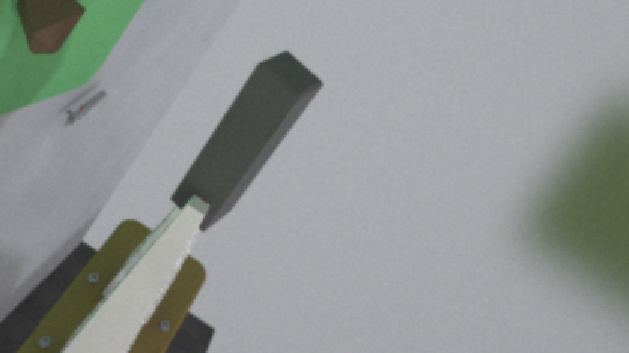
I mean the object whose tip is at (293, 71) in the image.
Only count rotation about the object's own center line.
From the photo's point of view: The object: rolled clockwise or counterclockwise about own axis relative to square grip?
Clockwise
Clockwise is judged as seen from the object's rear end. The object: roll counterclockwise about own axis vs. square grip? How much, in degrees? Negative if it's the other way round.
16
